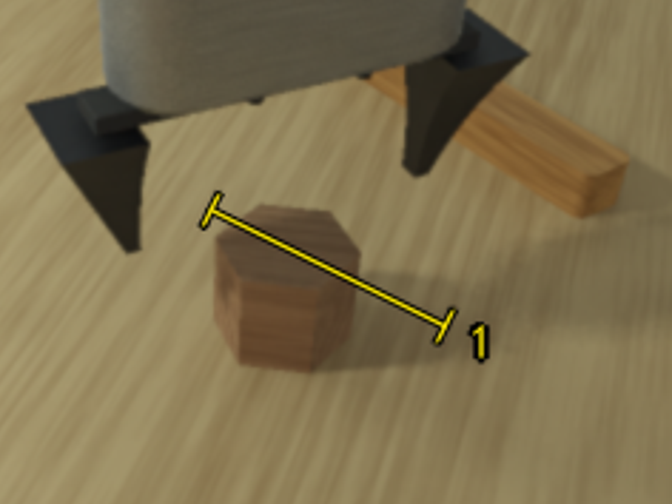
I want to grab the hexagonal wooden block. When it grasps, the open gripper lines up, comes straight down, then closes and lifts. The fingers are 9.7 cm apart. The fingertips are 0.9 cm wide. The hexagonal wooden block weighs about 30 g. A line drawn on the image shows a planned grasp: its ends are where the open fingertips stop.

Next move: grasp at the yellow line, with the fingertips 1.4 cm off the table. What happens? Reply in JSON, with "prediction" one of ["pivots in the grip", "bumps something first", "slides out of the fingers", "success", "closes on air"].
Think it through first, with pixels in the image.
Open fingertips: (211, 210) and (445, 326)
Way in: clear.
The fingers overlap it by 2.2 cm from their tips.
They meet a corner or a slope.
That's too steep for friction to hold.
Answer: {"prediction": "slides out of the fingers"}
